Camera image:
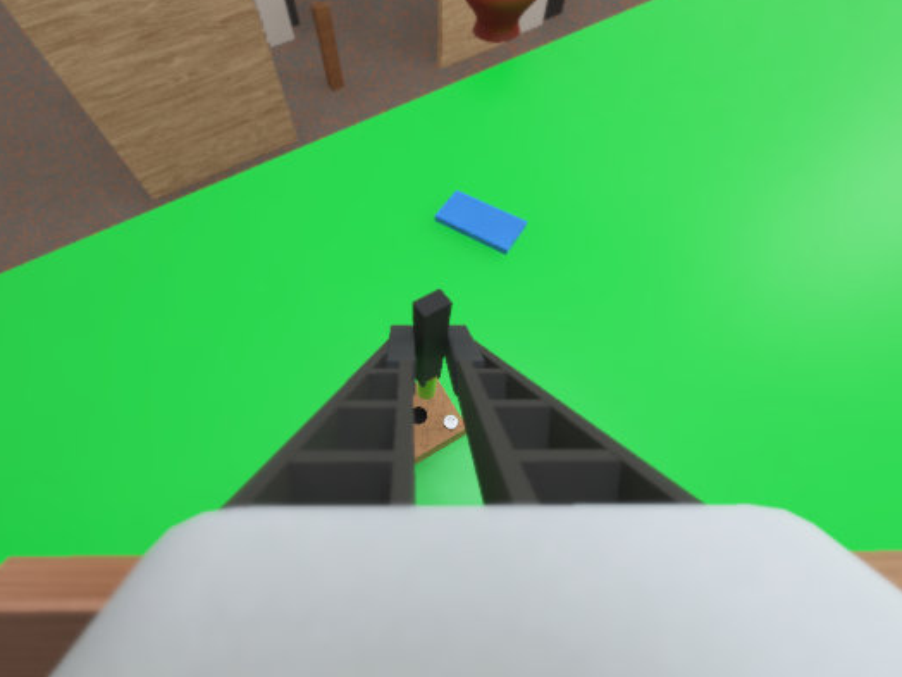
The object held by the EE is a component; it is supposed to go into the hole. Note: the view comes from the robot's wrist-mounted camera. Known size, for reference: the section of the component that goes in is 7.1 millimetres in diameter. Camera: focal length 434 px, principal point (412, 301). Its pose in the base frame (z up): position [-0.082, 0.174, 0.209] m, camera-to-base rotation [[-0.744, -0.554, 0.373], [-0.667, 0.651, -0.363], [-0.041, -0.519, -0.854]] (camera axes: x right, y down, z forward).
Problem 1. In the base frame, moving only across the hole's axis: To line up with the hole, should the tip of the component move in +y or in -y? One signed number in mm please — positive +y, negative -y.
2.3
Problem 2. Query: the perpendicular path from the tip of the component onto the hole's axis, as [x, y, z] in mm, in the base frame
[3.4, 2.3, 0.0]
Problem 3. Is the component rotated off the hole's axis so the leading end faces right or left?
left
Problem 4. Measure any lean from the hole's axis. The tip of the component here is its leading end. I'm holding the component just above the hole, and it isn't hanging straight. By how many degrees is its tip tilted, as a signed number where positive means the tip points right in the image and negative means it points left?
-3°
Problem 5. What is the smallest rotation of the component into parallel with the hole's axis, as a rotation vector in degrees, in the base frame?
[-7, -3, 0]
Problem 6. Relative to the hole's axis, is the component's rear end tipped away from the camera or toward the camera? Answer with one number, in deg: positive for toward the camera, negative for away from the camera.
-7
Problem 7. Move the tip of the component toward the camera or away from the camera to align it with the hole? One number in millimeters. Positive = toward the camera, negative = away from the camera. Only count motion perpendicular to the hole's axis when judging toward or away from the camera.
-0.8
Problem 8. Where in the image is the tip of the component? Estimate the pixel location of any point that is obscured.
(426, 391)
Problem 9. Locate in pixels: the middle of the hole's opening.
(418, 415)
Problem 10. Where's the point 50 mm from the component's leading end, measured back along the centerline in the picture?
(431, 315)
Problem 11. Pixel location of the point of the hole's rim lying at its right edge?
(427, 414)
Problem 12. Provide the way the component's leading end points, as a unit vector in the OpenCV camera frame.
[-0.01, 0.62, 0.79]
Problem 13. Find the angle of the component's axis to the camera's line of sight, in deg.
26 degrees
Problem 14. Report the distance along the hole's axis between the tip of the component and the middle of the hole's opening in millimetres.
Can't tell exactly from this far: probably 19 to 40 mm. A closer look would settle it.
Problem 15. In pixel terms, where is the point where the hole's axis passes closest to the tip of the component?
(415, 390)
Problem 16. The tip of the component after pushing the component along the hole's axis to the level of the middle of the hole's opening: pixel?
(427, 416)
